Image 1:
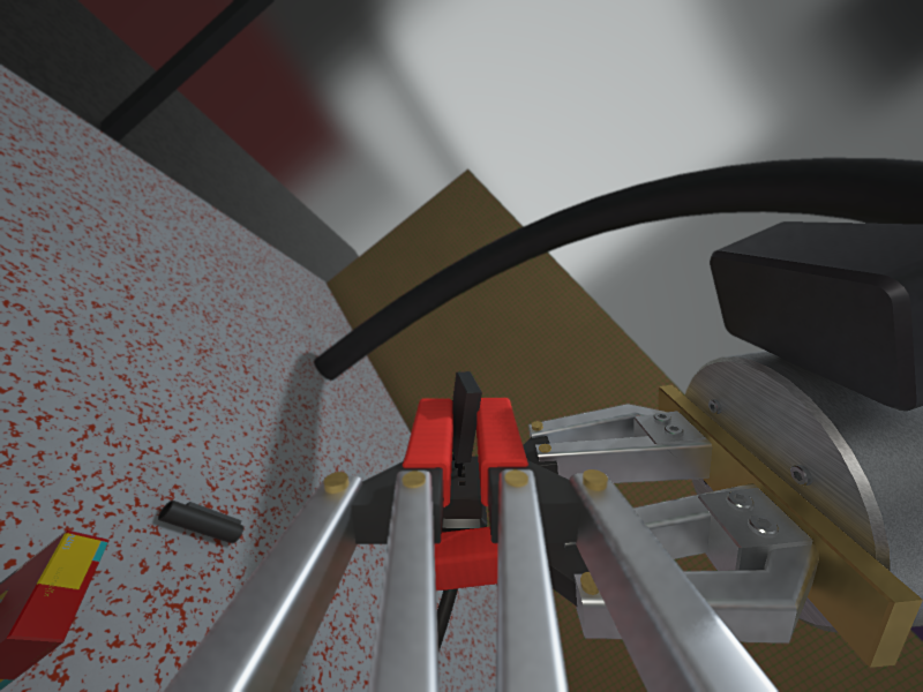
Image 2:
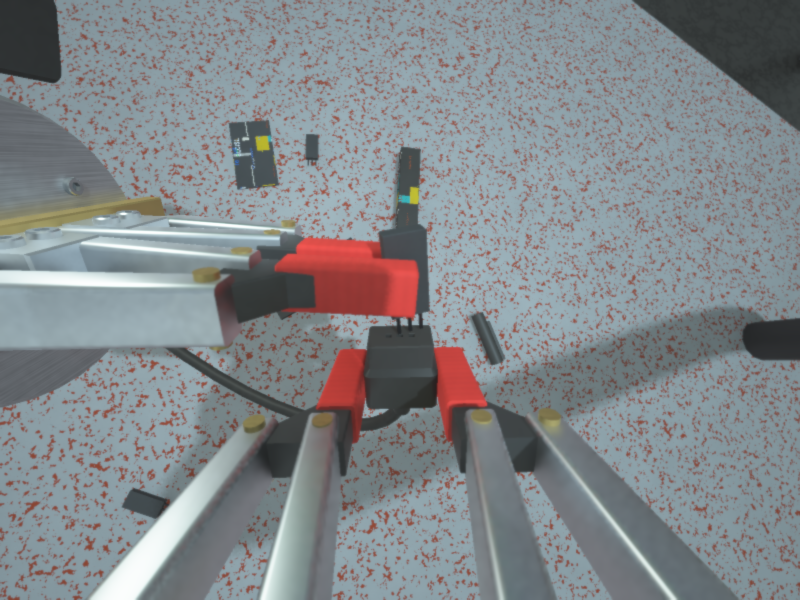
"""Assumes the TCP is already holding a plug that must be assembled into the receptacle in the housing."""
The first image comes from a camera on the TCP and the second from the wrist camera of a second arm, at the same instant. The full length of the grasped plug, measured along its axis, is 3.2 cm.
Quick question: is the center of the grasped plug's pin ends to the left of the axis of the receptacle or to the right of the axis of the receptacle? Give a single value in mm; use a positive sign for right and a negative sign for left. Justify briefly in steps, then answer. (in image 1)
Leading end at (456, 467), receptacle at (461, 475)
Gap along the axis ≈ 0.6 mm
Pushed straight in, it lands at (456, 468)
Its miss has a component of 5.6 px left
Scale that way ≈ 3.14 px/mm
Offset = 5.6 / 3.14 = 1.8 mm
Answer: -1.8
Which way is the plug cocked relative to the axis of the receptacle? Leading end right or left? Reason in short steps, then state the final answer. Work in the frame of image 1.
Leading end at (456, 467)
30 mm back along its center line: (467, 387)
If it were straight, that would be at (456, 383)
The difference has a component of 11.0 px right
At about 3.45 px/mm, that's 11.0 / 3.45 = 3.2 mm
Its tail end leans asin(3.2 / 30) = 6° that way, so its leading end points left
Answer: left
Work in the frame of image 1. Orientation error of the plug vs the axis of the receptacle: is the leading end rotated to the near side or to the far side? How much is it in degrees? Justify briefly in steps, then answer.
If it were straight, the plug would be seen about 51° from end-on
It's seen about 47° from end-on
Its tail end leans 51 - 47 = 4° to the near side, so its leading end points to the far side
Answer: far side, 4°
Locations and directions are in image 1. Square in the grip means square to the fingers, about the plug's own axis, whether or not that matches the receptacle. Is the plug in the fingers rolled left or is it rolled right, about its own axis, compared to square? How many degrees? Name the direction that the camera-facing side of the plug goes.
right, 15°
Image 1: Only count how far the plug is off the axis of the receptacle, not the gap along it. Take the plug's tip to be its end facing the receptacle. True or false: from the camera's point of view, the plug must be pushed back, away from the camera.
False
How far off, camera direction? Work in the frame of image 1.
3.2 mm too far from the camera.
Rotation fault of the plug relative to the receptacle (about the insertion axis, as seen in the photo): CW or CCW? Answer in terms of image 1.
CCW
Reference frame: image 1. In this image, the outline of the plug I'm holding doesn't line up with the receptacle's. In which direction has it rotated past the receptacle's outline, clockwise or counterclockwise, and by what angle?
Counterclockwise, 16°.
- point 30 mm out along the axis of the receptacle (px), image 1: (462, 390)
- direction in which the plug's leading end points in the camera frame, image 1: [-0.12, 0.90, 0.42]
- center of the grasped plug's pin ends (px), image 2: (410, 330)
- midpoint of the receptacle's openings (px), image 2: (400, 335)
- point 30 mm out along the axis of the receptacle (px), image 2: (397, 237)
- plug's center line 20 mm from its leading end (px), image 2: (405, 272)
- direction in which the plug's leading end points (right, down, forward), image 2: [0.08, 0.84, 0.53]
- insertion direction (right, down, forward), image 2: [0.02, 0.90, 0.44]
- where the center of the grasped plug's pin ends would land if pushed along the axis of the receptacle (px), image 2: (410, 331)
